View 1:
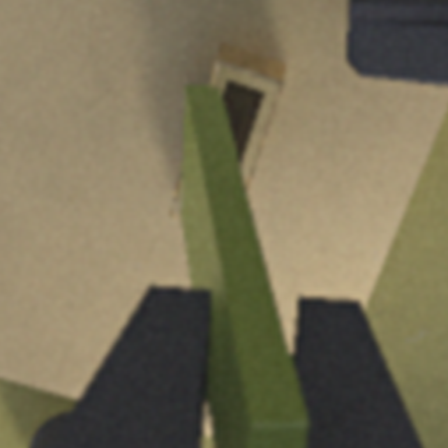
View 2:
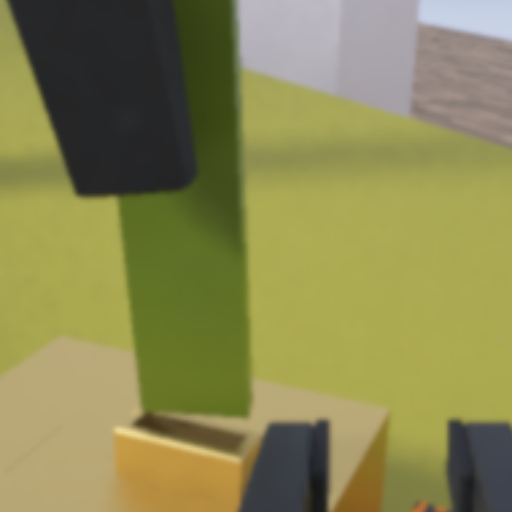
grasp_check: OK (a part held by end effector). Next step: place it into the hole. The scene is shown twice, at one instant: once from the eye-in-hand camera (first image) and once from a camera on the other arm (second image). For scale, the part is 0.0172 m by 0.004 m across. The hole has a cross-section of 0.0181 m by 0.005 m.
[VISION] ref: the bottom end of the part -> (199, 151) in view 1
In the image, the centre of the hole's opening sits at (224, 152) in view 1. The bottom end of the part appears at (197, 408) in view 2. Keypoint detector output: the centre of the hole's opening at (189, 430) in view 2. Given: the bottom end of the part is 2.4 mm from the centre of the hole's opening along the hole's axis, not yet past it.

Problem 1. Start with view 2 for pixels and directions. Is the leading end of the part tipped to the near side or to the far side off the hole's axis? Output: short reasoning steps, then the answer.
If it were straight, the part would be seen about 59° from end-on
It's seen about 52° from end-on
Its rear end leans 59 - 52 = 7° to the near side, so its leading end points to the far side
So: Far side
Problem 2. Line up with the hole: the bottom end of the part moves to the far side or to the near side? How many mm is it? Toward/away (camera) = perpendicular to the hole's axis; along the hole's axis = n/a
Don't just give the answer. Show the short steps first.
View 2: leading end at (197, 408), hole at (189, 430)
View 1: leading end at (199, 151), hole at (224, 152)
Let g be the gap along the axis, d the offset away from view 2's camera, and s the offset to the right in view 2
s ≈ 1.3 mm
In view 2 it looks 3.5 mm out along the axis: 0.85 g + 0.53 d = 3.5
In view 1 it looks -3.1 mm across the axis (right is positive): -0.95 d - 0.32 s = -3.1
Solving: g = 2.4 mm, d = 2.8 mm
So: 2.8 mm to the near side
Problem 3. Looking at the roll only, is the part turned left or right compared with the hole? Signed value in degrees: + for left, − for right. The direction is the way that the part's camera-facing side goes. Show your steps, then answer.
Across its leading end, its midline runs from (144, 404) to (250, 411)
Matched to the hole, that would run from (149, 396) to (247, 419)
So it's rolled about 14° right
So: -14
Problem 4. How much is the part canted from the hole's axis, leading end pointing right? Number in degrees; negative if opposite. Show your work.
Leading end at (197, 408)
30 mm back along its center line: (185, 243)
If it were straight, that would be at (198, 231)
The difference has a component of 12.8 px left
At about 6.97 px/mm, that's 12.8 / 6.97 = 1.8 mm
Its rear end leans asin(1.8 / 30) = 3° that way, so its leading end points right
So: 3
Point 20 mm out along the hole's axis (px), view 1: (214, 214)
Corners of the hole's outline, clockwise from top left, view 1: (227, 79), (266, 92), (222, 221), (185, 209)
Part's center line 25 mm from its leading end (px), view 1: (216, 242)
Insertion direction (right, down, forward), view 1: [0.00, -0.47, 0.88]
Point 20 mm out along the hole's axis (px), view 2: (189, 315)
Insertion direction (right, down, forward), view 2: [-0.06, 0.93, 0.37]
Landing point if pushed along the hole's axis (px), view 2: (197, 420)
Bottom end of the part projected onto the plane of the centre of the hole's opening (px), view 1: (200, 145)
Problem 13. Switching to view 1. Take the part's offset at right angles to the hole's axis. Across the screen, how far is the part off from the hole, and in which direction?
3.2 mm to the left
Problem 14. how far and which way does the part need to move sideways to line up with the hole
3.2 mm right
